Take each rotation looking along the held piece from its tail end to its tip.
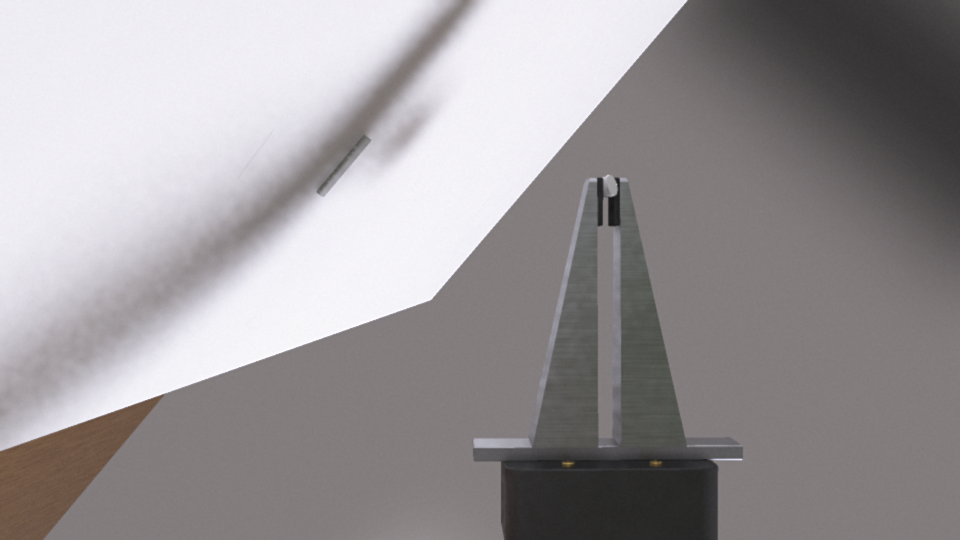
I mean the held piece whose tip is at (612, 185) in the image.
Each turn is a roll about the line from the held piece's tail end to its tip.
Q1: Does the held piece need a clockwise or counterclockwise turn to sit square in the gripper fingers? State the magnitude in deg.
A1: counterclockwise, 16 degrees
